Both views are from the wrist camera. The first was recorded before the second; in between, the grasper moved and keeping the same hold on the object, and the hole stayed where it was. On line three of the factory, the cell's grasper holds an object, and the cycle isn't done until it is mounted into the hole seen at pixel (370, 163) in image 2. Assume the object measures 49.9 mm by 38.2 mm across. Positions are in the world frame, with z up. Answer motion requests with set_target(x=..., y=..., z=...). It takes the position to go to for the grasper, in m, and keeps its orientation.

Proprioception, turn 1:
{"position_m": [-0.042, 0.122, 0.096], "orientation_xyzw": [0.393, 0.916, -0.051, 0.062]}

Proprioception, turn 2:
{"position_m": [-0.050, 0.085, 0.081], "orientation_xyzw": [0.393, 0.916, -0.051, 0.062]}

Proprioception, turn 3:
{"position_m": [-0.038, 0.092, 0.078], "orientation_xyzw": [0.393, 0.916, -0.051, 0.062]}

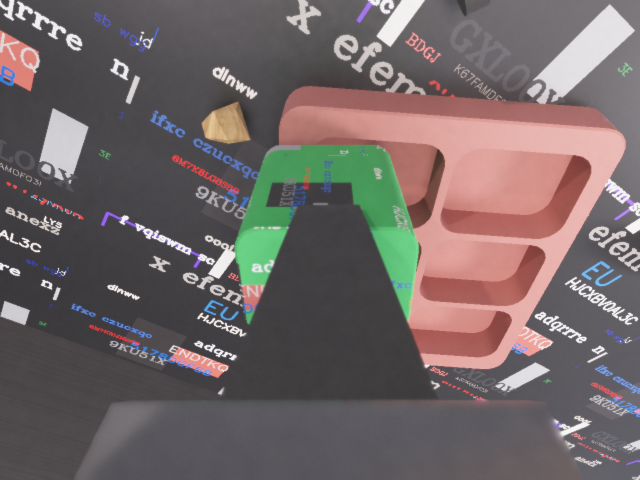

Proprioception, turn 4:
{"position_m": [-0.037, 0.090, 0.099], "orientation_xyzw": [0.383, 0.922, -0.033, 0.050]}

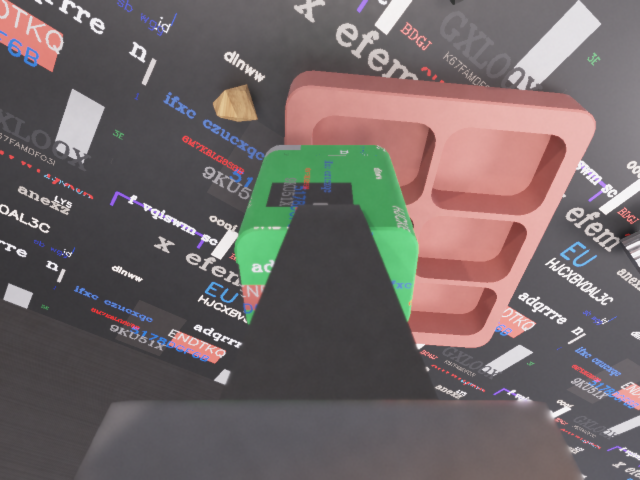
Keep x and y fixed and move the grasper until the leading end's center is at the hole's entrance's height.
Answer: set_target(x=-0.037, y=0.090, z=0.074)
